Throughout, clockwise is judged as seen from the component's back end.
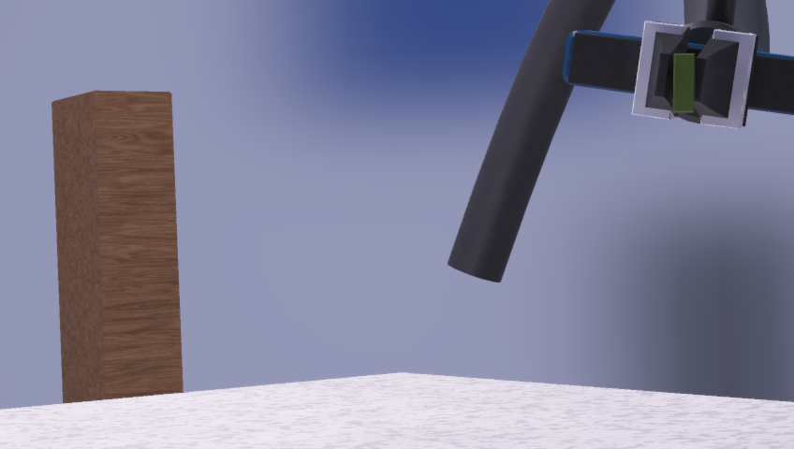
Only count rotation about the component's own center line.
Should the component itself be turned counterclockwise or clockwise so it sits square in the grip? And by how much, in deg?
7.5° counterclockwise
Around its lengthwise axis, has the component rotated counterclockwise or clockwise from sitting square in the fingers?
clockwise
